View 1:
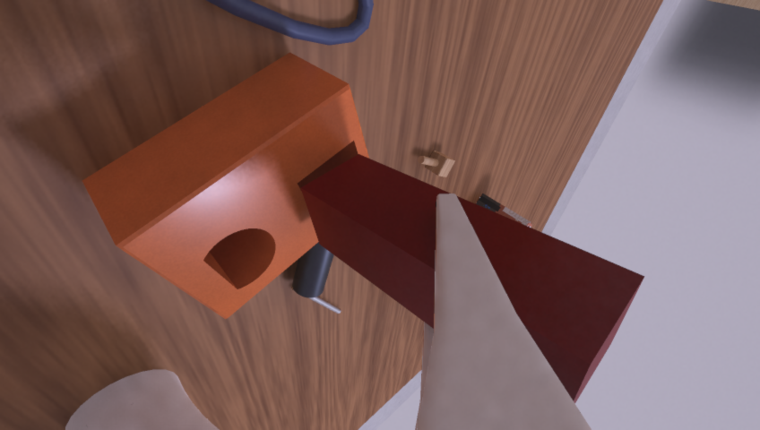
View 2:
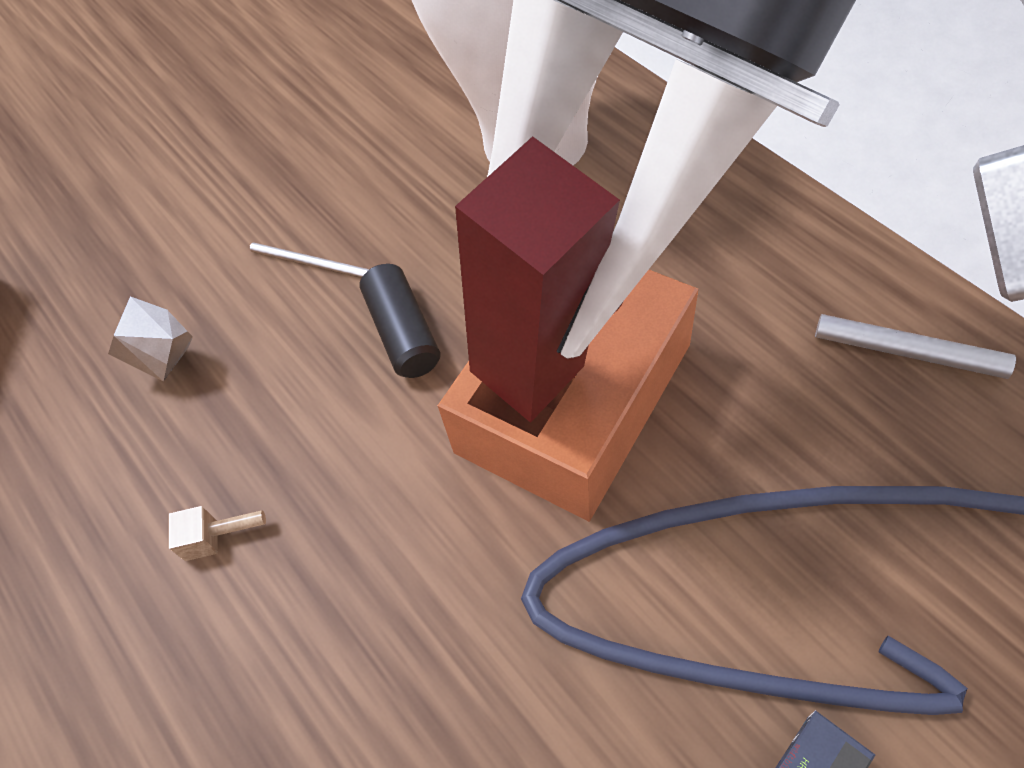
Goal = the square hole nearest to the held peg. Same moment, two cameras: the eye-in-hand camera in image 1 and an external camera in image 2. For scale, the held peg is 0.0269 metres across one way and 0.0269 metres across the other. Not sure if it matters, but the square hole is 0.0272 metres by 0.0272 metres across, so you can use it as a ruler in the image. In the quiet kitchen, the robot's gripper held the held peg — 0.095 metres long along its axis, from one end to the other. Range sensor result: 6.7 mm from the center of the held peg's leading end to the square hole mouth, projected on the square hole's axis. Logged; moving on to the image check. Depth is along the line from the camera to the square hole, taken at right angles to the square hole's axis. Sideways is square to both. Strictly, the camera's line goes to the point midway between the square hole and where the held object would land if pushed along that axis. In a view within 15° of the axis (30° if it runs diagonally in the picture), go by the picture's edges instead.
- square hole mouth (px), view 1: (336, 184)
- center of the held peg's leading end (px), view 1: (338, 199)
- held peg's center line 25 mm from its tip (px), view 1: (383, 225)
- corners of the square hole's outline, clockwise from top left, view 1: (297, 183), (353, 140), (367, 186), (320, 225)
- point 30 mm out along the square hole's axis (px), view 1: (388, 225)
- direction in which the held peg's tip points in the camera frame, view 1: [-0.69, -0.39, 0.61]
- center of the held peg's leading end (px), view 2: (527, 369)
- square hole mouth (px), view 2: (522, 388)
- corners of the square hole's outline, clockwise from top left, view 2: (508, 343), (577, 373), (537, 437), (467, 403)
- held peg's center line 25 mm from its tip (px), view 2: (529, 336)
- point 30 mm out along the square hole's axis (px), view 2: (514, 339)
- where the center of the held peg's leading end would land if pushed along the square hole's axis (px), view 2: (528, 379)
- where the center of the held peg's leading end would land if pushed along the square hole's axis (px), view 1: (328, 191)
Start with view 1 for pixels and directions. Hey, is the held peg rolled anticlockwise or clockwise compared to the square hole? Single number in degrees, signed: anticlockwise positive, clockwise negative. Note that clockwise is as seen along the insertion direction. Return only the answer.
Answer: -12
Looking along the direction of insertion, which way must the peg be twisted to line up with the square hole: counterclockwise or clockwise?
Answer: counterclockwise
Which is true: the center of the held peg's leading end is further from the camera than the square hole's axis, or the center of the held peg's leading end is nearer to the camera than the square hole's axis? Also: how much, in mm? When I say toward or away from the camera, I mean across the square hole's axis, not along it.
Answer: 1.4 mm nearer
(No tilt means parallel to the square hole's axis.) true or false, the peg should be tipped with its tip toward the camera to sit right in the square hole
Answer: true
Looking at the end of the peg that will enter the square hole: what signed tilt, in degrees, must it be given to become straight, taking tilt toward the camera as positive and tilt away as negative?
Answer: 7°
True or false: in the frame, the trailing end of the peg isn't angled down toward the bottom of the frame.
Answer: True
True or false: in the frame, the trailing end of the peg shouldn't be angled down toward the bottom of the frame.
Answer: False
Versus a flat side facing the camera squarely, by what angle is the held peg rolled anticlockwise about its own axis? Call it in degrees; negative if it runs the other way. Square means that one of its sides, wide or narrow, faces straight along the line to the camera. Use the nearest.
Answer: -36
